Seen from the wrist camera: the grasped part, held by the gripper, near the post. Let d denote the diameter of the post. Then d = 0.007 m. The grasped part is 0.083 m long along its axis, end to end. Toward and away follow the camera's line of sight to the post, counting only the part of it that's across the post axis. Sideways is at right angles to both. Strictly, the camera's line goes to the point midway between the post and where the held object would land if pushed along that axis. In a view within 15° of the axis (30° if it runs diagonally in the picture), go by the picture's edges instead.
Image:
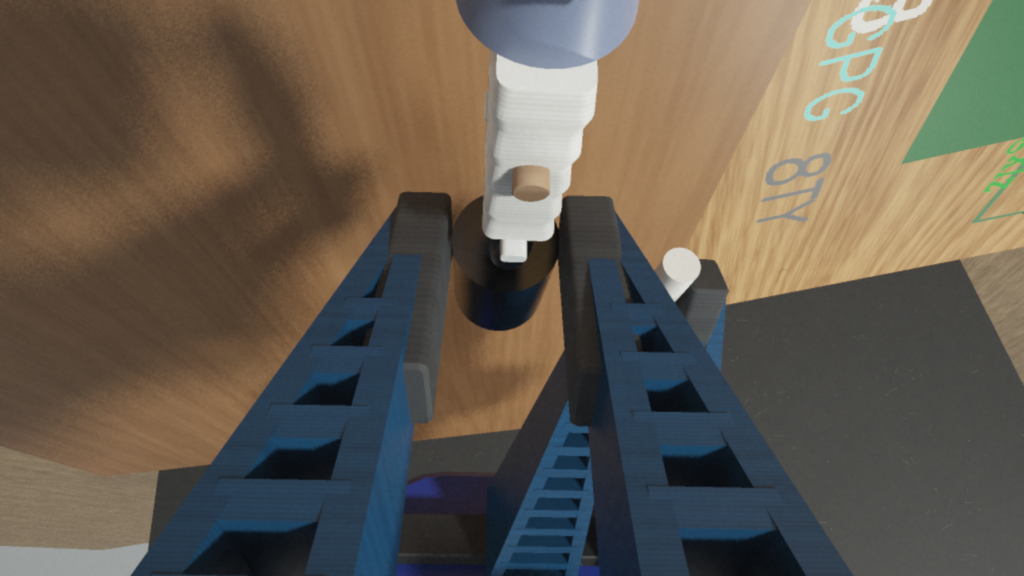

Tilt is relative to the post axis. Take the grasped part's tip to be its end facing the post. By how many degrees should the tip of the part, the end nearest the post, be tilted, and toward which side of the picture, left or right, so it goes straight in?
2° to the right
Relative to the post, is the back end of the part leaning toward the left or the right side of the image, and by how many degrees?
Toward the right side, 2 degrees
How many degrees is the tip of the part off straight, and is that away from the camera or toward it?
4°, away from the camera
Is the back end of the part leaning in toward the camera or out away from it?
toward
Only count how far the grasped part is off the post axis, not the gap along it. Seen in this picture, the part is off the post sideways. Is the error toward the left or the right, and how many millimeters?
Toward the left, 27.6 mm
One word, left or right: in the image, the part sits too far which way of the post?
left
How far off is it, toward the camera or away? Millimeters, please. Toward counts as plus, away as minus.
+20.6 mm
